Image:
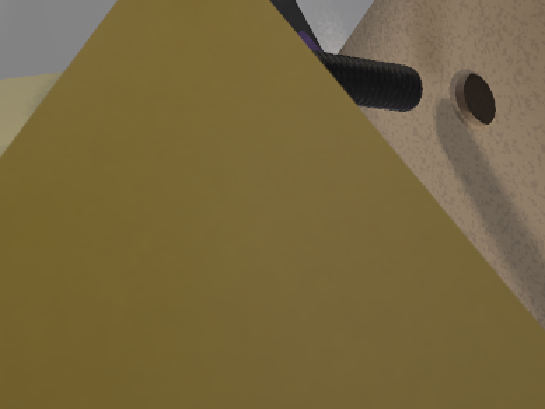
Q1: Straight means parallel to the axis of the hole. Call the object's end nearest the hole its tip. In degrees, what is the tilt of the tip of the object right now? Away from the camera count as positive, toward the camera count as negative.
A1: +16°
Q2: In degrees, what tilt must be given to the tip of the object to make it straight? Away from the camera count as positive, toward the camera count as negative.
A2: -16°
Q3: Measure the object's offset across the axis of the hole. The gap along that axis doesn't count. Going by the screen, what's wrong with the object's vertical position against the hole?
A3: It's high
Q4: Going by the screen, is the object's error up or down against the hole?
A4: The error is up on the screen.
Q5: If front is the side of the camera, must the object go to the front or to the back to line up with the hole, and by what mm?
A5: To the front, 10.5 mm.
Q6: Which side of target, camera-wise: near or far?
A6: Far.
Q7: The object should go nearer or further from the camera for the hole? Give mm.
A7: Nearer, 10.5 mm.
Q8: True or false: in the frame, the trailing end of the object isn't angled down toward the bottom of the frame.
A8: True
